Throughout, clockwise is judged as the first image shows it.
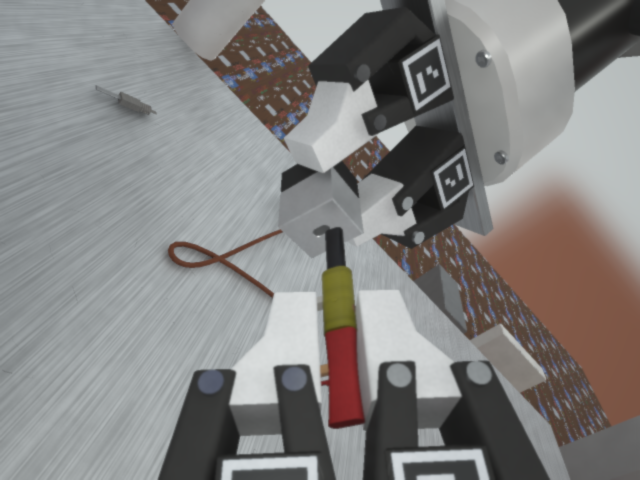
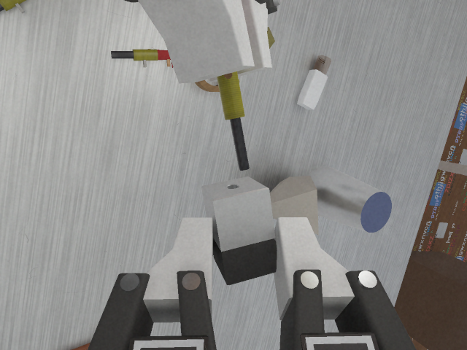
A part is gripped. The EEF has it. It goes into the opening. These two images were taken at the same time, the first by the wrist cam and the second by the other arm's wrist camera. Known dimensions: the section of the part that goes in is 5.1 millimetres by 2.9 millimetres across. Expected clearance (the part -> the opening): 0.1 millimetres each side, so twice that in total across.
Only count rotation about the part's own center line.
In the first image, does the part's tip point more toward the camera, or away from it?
away
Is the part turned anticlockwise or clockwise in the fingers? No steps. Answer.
anticlockwise
